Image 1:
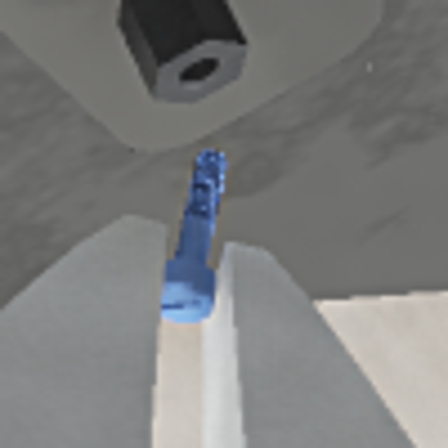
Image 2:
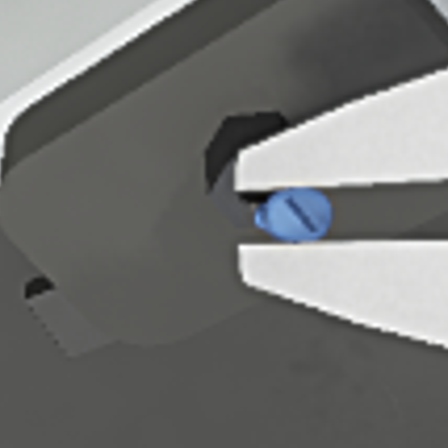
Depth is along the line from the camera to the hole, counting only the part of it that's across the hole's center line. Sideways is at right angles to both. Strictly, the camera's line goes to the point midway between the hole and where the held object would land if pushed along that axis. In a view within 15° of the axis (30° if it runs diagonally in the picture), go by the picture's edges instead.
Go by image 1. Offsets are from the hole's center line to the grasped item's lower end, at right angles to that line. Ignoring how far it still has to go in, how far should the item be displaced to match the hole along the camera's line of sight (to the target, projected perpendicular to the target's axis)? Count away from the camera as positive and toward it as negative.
+1.5 mm
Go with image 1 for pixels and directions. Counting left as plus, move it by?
-2.7 mm
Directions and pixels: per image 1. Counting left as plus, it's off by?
2.7 mm
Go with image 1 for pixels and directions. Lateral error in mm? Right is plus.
-2.7 mm
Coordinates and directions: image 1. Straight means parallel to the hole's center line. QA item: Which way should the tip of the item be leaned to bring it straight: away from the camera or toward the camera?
The tip should be leaned 21° toward the camera.
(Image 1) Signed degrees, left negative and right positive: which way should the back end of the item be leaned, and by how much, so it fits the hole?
+27°
